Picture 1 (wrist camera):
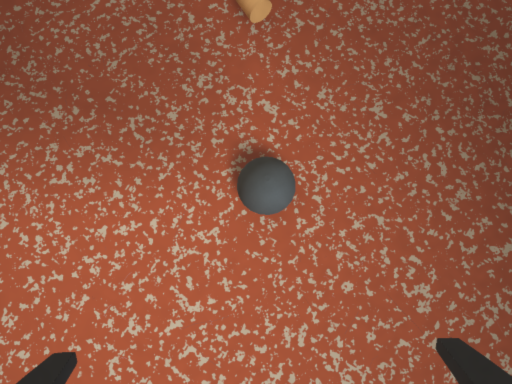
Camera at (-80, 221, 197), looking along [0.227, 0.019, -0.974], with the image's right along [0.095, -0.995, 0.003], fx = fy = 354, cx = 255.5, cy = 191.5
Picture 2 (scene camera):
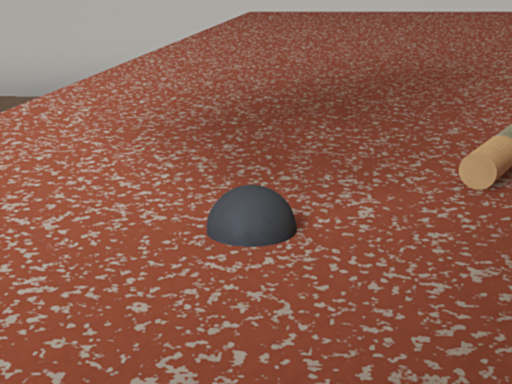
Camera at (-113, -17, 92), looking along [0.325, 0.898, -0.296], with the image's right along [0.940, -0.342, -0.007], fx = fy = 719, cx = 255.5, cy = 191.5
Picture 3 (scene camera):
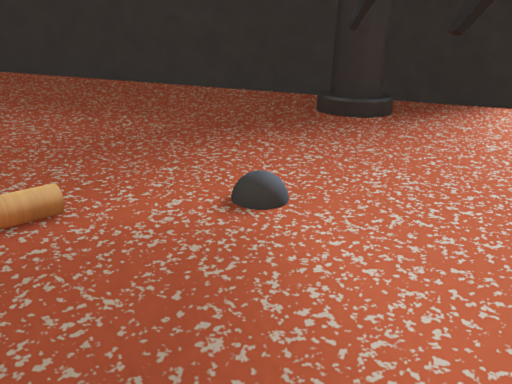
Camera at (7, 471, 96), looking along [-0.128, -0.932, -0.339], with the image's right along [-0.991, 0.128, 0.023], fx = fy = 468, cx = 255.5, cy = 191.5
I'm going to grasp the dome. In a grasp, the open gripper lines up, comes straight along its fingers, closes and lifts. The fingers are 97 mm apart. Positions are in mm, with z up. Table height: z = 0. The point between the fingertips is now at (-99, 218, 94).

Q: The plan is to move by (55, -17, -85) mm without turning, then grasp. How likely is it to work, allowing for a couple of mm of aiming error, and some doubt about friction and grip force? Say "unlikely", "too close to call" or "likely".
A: unlikely
